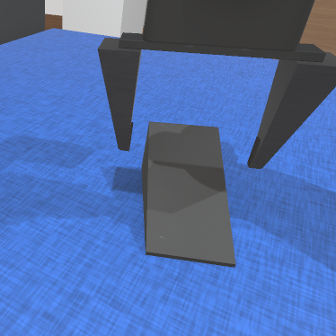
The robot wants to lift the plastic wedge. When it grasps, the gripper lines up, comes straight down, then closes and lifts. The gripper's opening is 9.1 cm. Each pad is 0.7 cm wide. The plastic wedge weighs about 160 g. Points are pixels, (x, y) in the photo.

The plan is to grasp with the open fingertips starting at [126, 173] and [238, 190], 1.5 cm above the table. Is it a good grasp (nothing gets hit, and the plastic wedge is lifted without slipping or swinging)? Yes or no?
Yes
